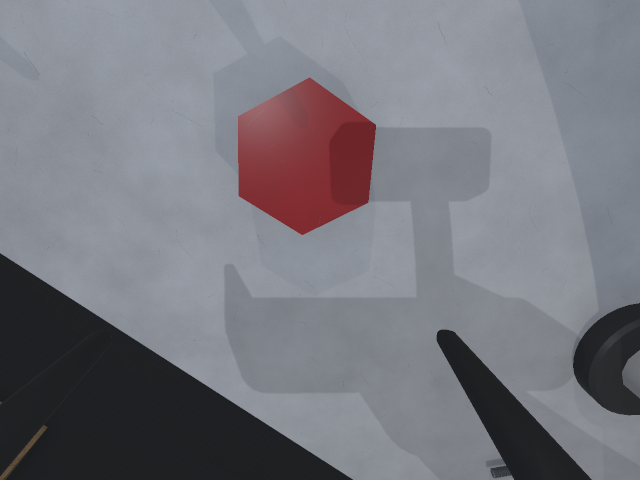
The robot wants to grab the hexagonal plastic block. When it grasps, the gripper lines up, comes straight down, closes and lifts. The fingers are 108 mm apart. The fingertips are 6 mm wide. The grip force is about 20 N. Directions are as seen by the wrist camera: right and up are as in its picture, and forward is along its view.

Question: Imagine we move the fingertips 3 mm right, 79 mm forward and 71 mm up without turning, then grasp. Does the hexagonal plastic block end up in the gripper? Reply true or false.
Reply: false

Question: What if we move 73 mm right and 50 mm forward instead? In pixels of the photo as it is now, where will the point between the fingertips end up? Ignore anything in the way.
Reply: (443, 308)

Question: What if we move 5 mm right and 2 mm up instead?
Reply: (291, 329)
